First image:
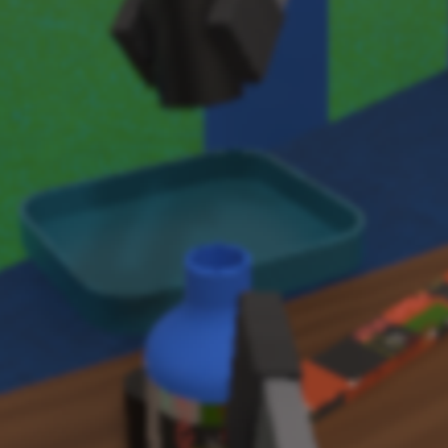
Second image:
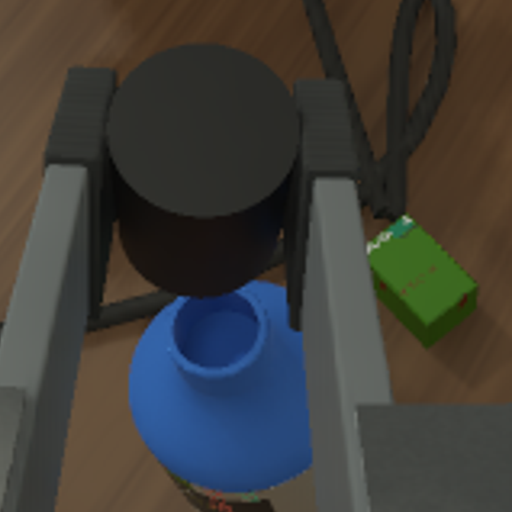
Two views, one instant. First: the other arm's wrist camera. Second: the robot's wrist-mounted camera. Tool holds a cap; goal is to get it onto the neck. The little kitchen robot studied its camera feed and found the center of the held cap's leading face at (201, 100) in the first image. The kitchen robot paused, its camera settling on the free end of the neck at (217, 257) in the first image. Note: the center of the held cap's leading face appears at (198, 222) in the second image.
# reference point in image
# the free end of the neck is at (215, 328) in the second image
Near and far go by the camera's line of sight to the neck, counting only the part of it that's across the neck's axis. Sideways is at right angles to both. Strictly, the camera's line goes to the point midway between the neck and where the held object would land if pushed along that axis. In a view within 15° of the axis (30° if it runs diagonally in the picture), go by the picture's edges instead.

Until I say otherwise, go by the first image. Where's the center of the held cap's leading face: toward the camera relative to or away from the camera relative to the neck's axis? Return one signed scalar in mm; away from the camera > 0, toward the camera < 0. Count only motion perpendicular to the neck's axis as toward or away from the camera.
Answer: 2.8
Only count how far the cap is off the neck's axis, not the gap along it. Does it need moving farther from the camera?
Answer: No.
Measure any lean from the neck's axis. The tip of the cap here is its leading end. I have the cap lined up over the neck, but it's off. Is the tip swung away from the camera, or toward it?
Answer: Toward the camera.
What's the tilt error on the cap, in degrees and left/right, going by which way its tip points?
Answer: 6.6° right
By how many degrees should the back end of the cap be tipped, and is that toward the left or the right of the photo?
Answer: 6.6°, toward the right.
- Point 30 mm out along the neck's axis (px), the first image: (215, 150)
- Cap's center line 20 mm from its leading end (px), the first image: (190, 20)
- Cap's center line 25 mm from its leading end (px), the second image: (202, 144)
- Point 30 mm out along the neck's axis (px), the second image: (185, 253)
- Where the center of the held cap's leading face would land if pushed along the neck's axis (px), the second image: (239, 333)
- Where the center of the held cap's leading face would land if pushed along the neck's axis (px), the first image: (206, 253)
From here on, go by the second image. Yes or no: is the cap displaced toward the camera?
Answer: Yes
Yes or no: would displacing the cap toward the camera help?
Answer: No
